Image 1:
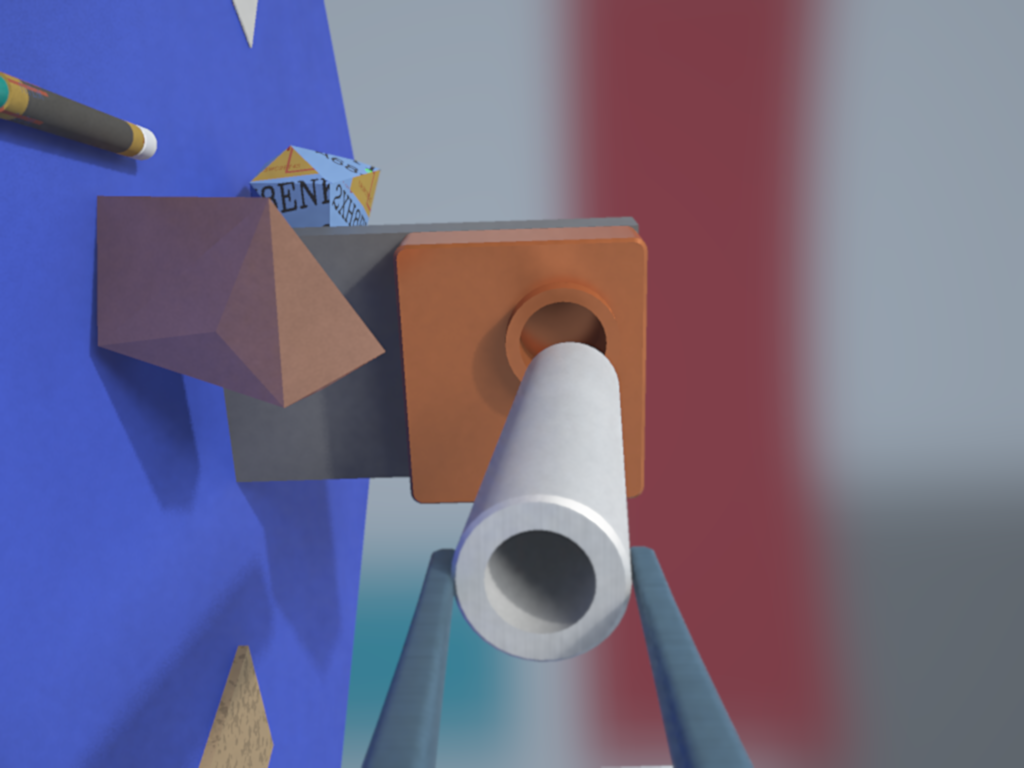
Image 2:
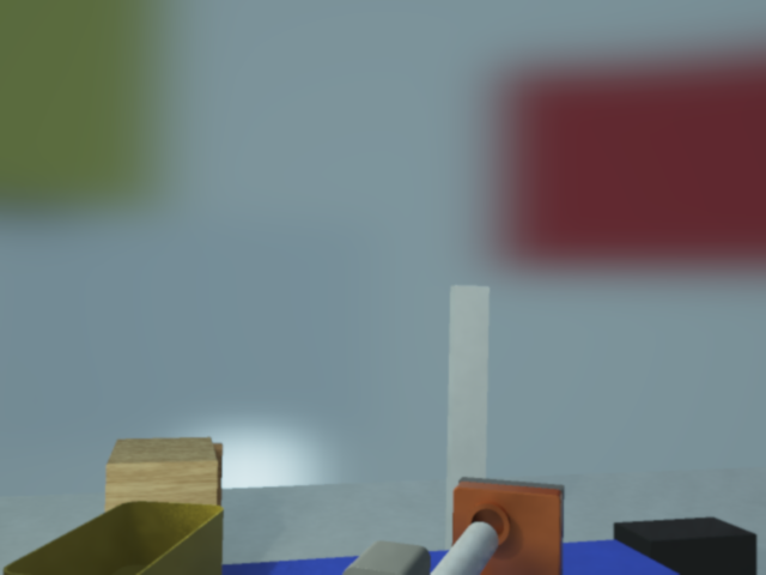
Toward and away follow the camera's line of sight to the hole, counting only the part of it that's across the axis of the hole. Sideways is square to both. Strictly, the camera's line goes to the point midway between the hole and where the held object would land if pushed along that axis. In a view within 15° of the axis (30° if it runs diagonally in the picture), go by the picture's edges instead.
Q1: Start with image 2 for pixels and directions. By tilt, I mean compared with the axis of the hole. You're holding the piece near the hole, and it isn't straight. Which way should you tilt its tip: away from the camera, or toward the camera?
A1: away

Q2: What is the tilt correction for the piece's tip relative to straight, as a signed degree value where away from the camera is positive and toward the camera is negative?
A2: +7°

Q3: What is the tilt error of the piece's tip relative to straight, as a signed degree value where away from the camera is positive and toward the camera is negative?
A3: -7°

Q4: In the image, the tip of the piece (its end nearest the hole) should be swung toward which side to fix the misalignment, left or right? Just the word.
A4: left

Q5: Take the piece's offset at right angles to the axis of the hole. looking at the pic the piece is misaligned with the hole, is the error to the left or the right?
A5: to the right
